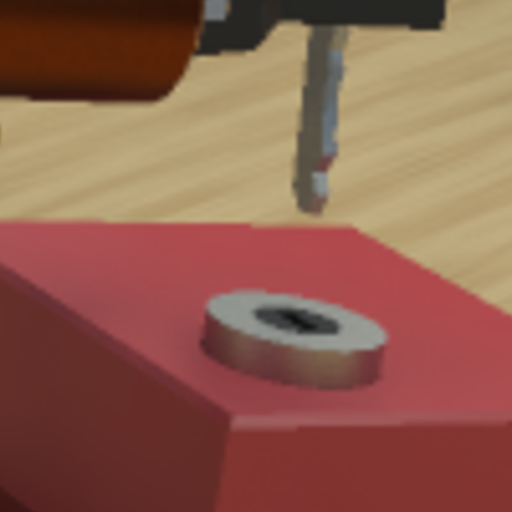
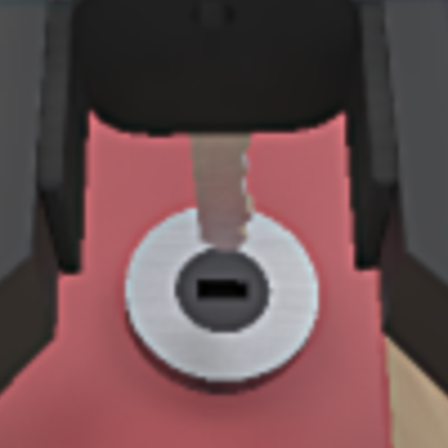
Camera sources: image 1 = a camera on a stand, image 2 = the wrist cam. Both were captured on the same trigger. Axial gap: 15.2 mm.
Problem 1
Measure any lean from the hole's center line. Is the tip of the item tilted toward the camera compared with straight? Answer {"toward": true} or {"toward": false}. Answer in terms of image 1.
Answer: {"toward": true}

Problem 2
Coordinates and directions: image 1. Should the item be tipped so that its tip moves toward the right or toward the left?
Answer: Its tip should move toward the left.

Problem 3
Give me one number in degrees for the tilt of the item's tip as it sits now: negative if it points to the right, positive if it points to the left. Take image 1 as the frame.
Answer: -4°

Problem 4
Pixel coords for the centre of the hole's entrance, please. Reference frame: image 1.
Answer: [297, 321]

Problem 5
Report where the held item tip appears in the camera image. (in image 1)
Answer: [310, 212]

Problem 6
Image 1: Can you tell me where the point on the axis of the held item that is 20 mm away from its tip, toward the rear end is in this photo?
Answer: [326, 64]

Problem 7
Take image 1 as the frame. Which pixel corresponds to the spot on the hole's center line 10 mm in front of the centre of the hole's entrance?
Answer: [309, 251]

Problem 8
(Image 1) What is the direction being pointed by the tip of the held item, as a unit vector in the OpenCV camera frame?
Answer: [-0.12, 0.93, 0.35]

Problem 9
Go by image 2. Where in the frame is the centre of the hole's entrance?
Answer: [222, 290]

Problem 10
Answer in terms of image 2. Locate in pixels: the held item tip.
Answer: [228, 242]

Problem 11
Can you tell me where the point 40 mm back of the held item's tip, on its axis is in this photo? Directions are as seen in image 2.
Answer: [216, 52]

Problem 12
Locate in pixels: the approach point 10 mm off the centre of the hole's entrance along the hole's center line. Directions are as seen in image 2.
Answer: [229, 257]

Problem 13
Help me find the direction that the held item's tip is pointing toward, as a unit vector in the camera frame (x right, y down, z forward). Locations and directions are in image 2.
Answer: [0.04, 0.51, 0.86]

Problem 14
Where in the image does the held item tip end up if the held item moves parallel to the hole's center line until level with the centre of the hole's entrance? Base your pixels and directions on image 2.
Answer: [217, 293]

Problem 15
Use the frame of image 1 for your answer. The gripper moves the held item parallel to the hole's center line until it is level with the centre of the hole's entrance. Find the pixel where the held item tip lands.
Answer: [291, 319]

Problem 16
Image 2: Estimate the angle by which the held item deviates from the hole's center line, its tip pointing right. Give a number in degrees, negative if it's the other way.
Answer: 7

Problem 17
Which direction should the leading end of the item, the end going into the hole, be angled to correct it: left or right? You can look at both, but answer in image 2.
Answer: left
